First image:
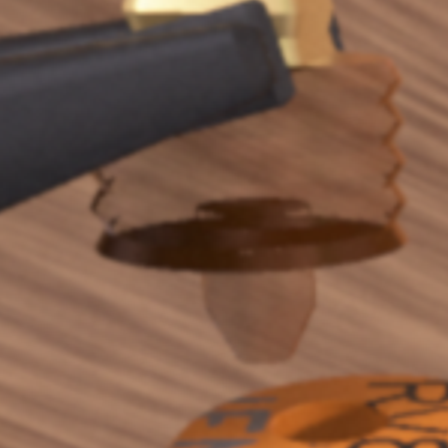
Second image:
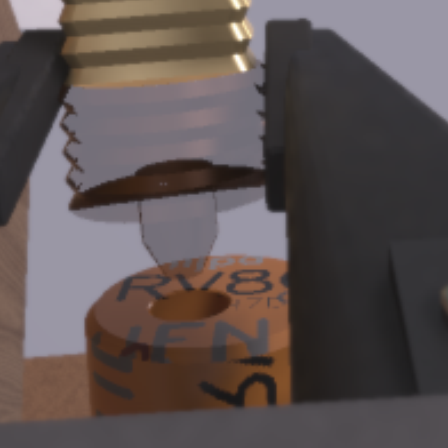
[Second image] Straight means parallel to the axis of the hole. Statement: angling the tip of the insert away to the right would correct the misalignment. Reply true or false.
false
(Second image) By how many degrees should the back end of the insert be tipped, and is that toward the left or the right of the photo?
2°, toward the right.
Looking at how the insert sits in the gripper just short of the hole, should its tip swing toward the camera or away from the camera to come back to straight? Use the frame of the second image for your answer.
Its tip should swing 2° away from the camera.
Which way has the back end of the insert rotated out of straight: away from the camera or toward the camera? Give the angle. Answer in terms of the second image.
Away from the camera, 2°
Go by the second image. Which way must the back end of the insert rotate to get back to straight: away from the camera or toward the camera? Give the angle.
Toward the camera, 2°
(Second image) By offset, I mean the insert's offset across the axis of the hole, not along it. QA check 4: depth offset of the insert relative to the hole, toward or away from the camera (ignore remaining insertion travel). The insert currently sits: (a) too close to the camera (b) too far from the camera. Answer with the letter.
a
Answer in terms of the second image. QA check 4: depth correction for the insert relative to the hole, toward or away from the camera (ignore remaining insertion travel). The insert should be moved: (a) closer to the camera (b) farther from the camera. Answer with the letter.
b
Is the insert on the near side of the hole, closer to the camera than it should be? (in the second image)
Yes
